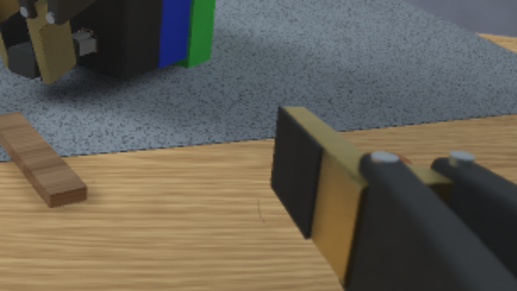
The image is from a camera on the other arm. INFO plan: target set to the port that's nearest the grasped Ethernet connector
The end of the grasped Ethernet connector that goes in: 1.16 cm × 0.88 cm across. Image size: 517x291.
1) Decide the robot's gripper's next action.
It's lined up and straight, so slide it straight in.
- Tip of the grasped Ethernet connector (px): (87, 42)
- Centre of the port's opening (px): (87, 41)
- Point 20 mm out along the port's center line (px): (59, 50)
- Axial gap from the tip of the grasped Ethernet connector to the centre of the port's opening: 0.2 mm
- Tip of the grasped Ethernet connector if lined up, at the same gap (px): (87, 41)
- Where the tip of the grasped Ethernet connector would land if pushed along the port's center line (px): (87, 42)
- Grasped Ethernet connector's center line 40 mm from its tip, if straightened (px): (28, 60)
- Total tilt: 0 degrees
